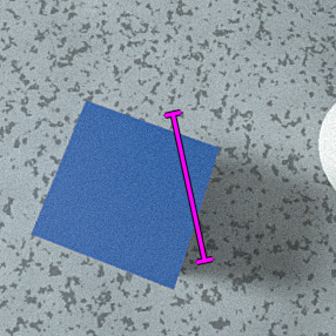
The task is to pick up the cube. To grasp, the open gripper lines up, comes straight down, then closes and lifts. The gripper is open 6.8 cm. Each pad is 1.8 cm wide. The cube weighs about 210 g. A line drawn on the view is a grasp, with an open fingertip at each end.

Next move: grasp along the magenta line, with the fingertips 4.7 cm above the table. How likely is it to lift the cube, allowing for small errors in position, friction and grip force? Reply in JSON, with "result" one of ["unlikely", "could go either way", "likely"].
{"result": "unlikely"}
